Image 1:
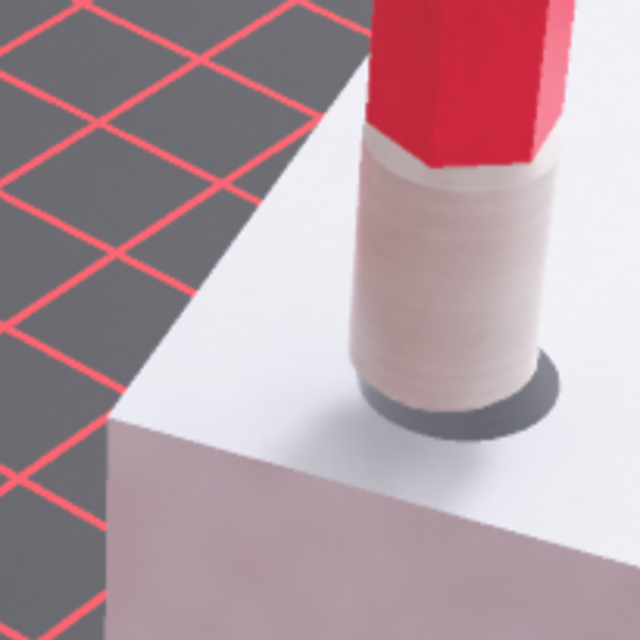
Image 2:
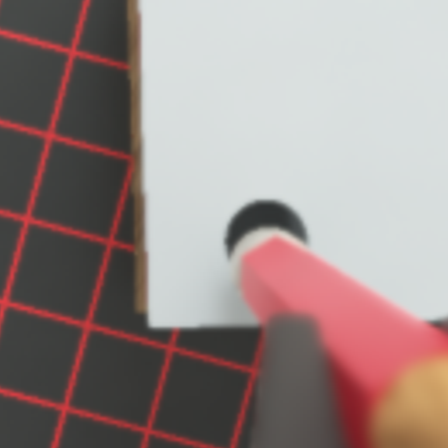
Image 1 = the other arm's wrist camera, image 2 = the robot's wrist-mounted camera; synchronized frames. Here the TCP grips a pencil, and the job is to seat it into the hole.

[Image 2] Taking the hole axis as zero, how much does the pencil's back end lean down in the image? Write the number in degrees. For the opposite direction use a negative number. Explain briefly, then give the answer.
Leading end at (267, 266)
50 mm back along its center line: (307, 303)
If it were straight, that would be at (307, 303)
The difference has a component of 0.0 px up in the image
At about 10.65 px/mm, that's 0.0 / 10.65 = 0.0 mm
Its back end leans asin(0.0 / 50) = 0° that way
So: 0

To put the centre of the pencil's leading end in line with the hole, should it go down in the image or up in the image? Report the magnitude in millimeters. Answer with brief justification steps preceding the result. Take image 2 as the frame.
Leading end at (267, 266), hole at (266, 240)
Gap along the axis ≈ 2.7 mm
Pushed straight in, it lands at (266, 265)
Its miss has a component of 24.2 px down in the image
Scale that way ≈ 8.16 px/mm
Offset = 24.2 / 8.16 = 3.0 mm
So: 3.0 mm up
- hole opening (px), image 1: (458, 378)
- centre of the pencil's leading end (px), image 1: (440, 367)
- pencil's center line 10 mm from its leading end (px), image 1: (457, 194)
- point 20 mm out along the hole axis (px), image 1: (492, 26)
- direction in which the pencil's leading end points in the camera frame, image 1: [-0.05, 0.71, 0.70]
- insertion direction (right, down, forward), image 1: [-0.05, 0.71, 0.70]
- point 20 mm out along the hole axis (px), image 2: (279, 250)
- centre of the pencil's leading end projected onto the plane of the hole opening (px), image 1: (436, 410)

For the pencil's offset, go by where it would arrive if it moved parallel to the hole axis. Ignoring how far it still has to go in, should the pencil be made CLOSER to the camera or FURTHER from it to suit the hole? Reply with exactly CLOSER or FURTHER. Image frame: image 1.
FURTHER
